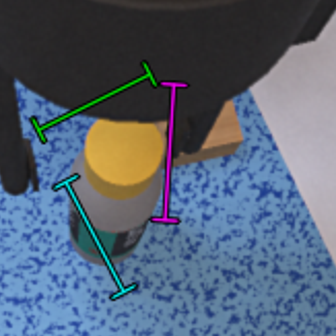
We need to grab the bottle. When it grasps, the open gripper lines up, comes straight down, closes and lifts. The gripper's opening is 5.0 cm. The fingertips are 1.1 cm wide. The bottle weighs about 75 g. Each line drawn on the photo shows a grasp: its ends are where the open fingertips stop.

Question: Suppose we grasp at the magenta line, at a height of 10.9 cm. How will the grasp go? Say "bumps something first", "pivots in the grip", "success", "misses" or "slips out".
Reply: misses
